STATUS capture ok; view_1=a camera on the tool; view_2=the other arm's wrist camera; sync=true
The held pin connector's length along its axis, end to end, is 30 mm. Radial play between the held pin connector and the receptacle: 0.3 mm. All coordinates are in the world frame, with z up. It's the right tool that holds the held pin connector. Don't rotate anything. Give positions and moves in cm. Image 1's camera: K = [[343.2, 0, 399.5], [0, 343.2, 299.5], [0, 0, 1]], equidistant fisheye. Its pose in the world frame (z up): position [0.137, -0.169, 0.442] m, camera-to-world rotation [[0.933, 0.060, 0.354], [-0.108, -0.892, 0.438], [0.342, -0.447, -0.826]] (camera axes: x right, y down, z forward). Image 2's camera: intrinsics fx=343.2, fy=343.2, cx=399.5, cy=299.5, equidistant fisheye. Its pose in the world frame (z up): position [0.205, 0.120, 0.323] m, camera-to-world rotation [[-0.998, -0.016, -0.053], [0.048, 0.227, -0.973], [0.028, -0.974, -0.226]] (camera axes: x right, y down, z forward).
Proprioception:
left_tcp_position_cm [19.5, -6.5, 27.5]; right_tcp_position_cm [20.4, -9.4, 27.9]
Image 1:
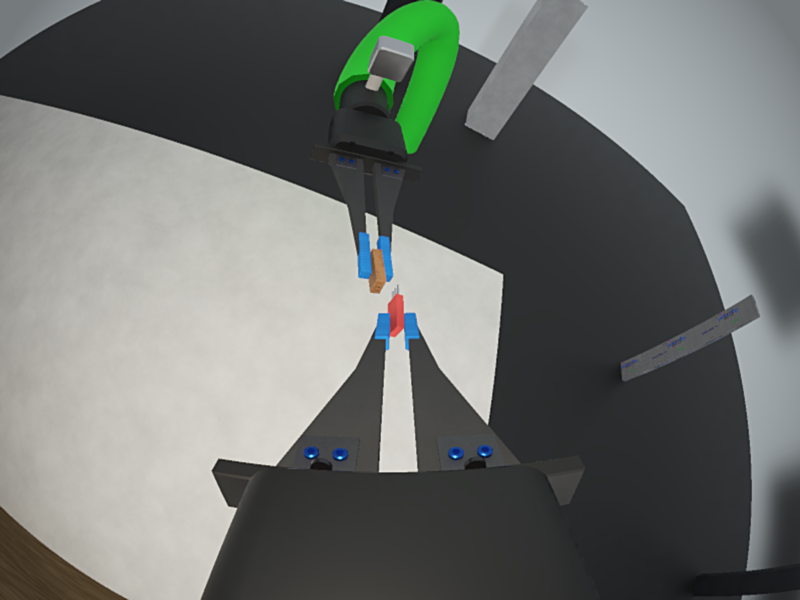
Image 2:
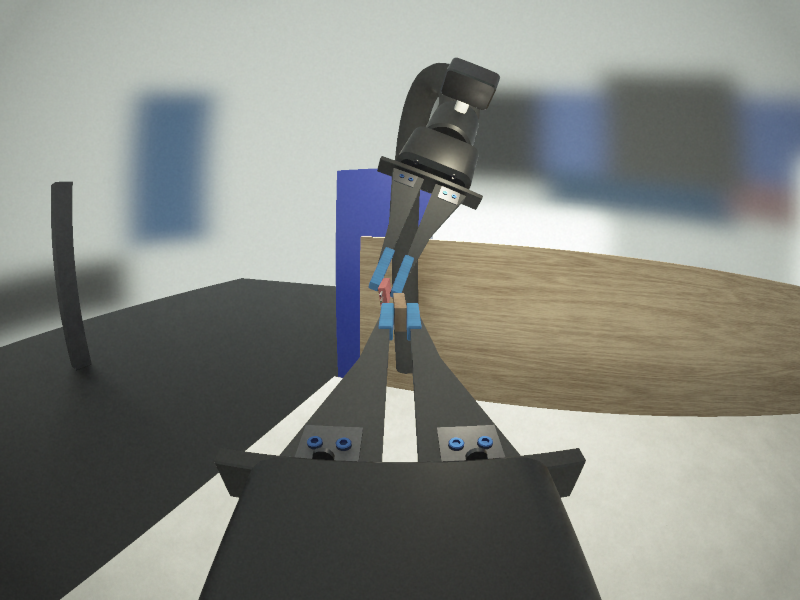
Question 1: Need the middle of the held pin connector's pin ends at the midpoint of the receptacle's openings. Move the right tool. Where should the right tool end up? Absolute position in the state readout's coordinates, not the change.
[19.4, -9.4, 27.8]
